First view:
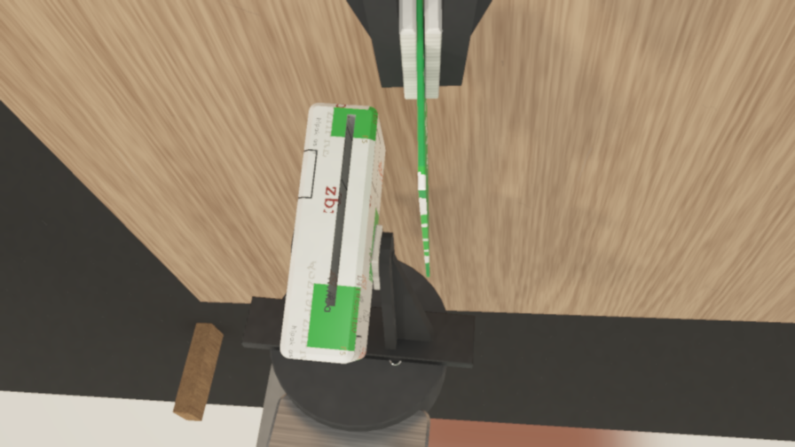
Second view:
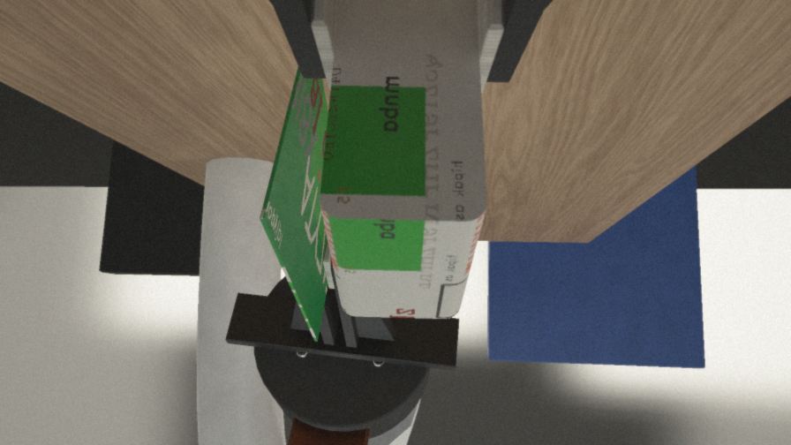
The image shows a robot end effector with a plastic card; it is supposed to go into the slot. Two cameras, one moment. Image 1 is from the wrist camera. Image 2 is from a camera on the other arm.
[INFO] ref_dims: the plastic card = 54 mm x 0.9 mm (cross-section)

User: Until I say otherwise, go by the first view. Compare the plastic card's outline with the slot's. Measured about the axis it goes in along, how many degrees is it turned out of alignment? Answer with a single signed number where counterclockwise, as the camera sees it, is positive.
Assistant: +5 degrees

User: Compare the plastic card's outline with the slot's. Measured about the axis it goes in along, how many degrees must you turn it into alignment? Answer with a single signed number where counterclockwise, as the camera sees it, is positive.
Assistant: -5 degrees

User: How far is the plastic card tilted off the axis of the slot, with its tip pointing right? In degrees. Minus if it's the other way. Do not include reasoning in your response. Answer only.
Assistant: 1

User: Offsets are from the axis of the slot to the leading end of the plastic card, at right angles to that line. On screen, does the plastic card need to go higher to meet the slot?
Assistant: No

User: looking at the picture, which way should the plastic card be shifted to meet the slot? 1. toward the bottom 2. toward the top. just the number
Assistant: 1

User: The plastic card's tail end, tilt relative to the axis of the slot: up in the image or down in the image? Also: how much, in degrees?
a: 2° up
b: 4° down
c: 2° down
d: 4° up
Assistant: a

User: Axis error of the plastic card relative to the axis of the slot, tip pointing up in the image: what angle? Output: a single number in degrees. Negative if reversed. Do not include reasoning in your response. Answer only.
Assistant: -2
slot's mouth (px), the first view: [341, 207]
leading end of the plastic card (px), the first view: [426, 177]
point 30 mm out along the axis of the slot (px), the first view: [324, 180]
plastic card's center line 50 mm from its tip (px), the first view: [423, 103]
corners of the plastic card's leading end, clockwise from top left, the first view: [423, 89], [426, 89], [429, 271], [426, 271]
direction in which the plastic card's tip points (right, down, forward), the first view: [0.06, 0.21, 0.98]
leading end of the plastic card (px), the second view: [288, 112]
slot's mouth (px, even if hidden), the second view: [392, 121]
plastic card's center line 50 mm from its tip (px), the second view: [317, 217]
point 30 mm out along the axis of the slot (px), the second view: [392, 197]
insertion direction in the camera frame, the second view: [0.00, -0.48, -0.88]
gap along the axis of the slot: 8 mm
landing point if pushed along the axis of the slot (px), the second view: [282, 87]
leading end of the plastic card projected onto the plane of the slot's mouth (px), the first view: [426, 185]
